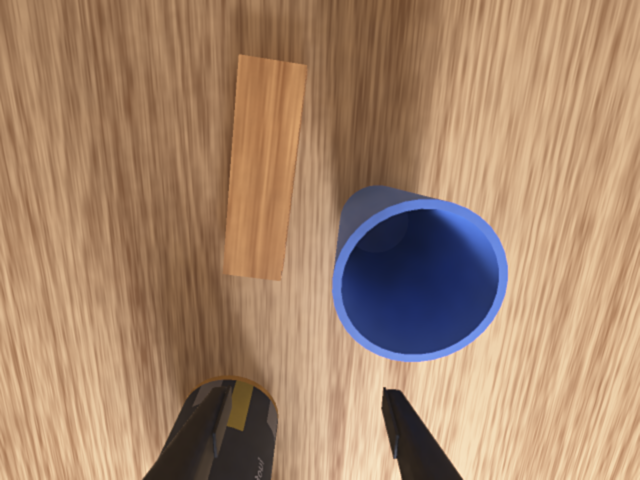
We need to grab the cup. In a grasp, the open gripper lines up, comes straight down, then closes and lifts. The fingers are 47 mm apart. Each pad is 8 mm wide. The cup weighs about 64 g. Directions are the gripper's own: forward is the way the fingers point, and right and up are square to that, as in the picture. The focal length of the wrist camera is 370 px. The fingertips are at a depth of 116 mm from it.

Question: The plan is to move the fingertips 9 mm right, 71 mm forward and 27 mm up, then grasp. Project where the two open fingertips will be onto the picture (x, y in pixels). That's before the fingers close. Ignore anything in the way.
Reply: [280, 244] and [378, 246]

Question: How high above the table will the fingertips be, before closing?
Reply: 70 mm

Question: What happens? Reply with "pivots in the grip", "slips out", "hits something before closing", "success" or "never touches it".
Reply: success
